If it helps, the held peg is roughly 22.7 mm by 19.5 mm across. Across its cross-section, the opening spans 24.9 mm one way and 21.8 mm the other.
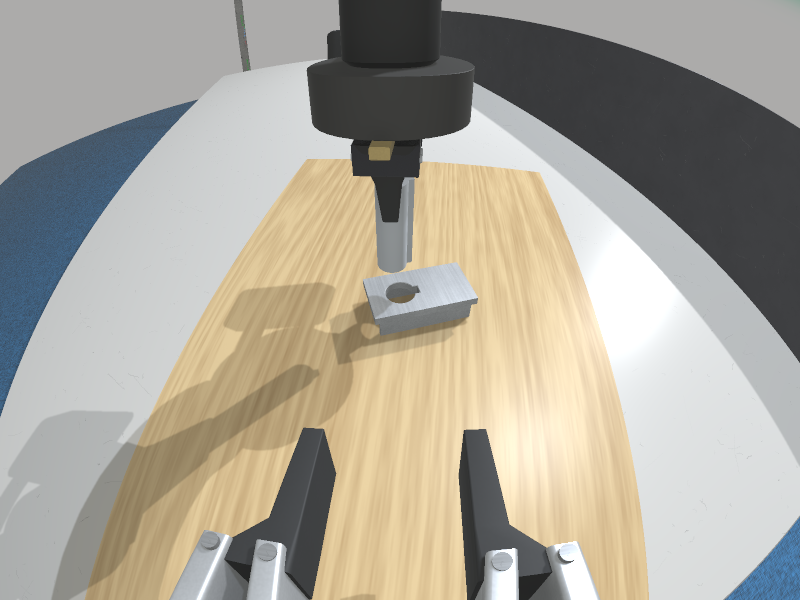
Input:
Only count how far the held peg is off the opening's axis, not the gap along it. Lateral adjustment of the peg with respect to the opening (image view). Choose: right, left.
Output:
Right
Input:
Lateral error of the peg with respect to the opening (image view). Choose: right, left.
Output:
Left
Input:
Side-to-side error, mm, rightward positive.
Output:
-5.4 mm
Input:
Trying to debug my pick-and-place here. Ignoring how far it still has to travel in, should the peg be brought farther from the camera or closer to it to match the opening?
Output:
Farther
